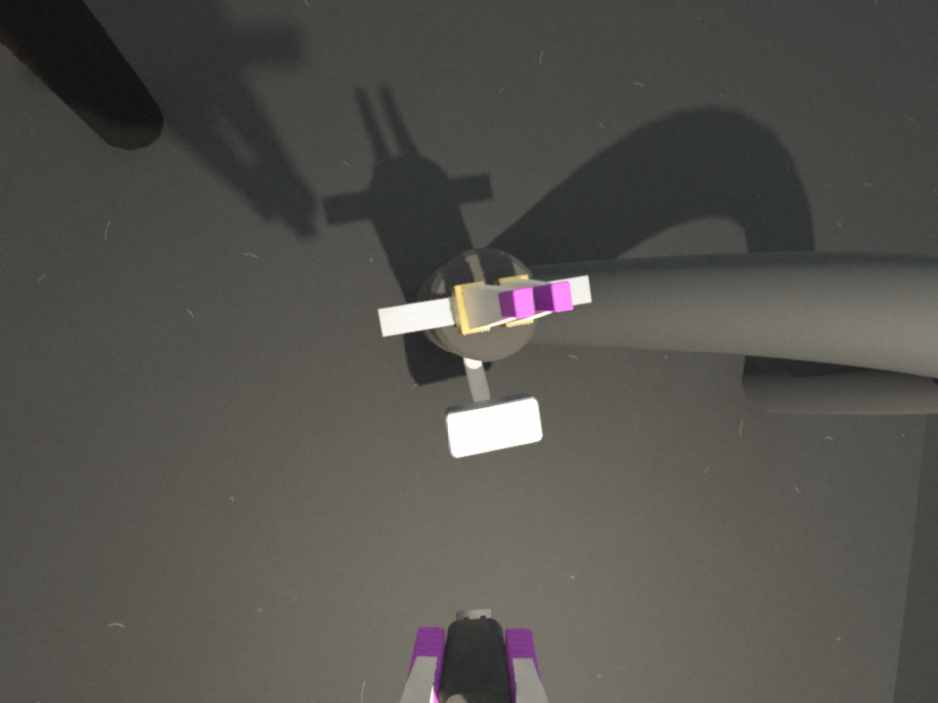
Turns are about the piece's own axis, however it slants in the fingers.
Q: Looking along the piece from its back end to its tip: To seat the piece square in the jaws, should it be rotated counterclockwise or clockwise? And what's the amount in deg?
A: clockwise, 5°
